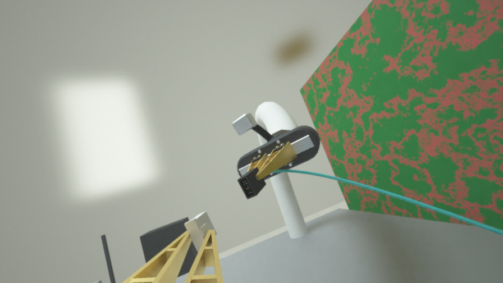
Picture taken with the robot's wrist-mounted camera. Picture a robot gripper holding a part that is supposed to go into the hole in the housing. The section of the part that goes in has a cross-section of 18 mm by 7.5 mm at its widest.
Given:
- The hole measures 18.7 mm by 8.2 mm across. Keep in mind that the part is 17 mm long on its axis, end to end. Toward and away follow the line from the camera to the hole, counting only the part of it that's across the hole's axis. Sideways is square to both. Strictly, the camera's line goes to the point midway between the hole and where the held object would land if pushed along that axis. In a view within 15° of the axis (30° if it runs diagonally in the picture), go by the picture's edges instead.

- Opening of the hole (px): (246,187)
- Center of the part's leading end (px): (207,224)
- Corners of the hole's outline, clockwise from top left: (239,180), (245,178), (254,194), (247,197)
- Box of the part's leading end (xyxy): [197, 210, 217, 238]
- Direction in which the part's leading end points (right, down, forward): [0.23, -0.03, 0.97]
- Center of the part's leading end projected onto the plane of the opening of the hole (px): (245,188)
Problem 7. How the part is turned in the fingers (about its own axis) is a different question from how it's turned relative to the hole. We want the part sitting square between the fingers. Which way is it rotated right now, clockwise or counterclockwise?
Right now it's rotated counterclockwise, by 26°.
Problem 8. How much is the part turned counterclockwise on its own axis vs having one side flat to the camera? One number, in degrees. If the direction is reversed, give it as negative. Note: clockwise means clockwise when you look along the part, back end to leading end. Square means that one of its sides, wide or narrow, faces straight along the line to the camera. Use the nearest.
-16
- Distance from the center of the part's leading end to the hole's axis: 0.17 cm
